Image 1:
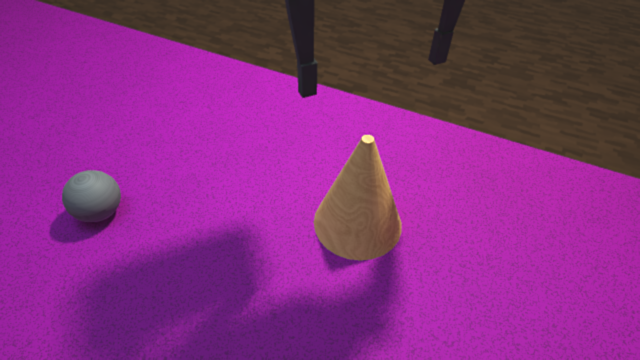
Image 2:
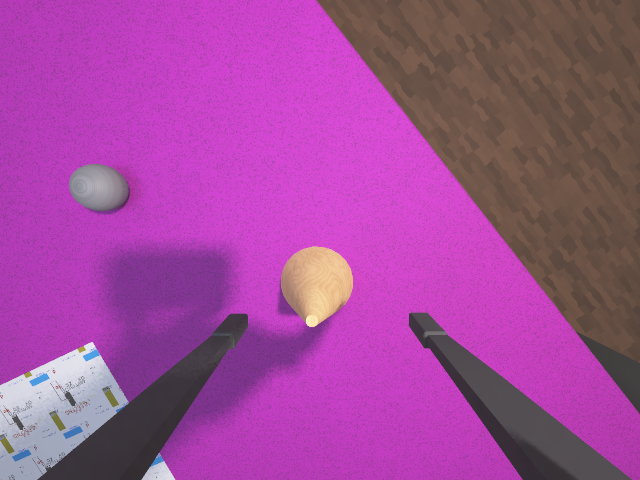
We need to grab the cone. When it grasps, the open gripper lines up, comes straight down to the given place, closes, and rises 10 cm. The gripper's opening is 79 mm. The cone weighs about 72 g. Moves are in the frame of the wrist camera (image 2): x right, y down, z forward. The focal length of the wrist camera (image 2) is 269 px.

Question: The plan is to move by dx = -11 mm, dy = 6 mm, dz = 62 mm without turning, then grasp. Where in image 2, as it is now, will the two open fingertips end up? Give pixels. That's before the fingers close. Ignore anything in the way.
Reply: (256, 303) and (365, 302)

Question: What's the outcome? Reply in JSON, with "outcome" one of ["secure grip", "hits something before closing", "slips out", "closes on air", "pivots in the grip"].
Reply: {"outcome": "secure grip"}
